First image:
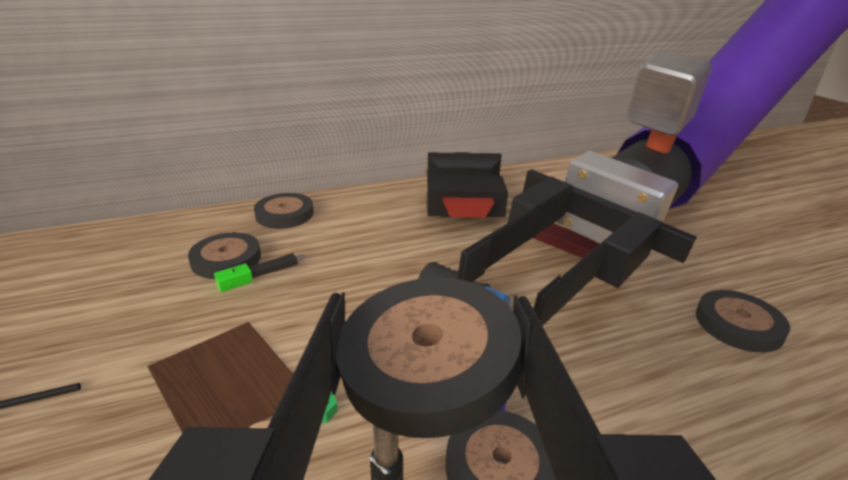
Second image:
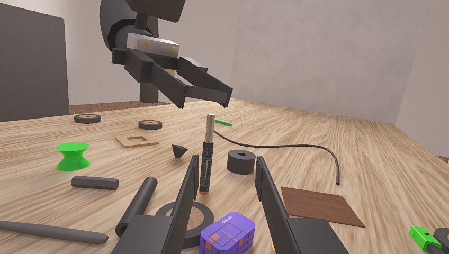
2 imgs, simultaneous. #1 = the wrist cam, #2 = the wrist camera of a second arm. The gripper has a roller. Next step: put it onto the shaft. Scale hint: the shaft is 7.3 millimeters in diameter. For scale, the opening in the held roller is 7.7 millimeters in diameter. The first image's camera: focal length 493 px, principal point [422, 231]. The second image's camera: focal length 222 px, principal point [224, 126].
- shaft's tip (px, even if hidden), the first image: [384, 392]
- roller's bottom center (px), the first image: [431, 361]
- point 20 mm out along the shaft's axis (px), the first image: [383, 336]
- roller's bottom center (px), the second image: [200, 99]
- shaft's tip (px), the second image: [211, 114]
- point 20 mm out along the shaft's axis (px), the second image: [213, 92]
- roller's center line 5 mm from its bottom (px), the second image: [201, 93]
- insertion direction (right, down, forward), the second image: [-0.11, 0.97, 0.23]
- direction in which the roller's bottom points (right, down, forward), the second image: [-0.17, 0.98, 0.11]
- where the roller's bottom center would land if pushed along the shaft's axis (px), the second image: [199, 114]
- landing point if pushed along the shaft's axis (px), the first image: [429, 398]

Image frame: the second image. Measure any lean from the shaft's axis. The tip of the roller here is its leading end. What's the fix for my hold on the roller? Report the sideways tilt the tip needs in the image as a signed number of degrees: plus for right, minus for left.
4°

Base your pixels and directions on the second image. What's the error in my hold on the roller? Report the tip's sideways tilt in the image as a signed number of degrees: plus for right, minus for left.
-4°

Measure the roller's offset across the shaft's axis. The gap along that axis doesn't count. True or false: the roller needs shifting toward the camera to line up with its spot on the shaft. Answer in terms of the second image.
False

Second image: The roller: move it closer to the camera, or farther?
Farther

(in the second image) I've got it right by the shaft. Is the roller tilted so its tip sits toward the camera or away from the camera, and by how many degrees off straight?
Tip toward the camera, 7°

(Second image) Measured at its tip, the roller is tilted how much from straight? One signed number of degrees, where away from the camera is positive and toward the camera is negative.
-7°
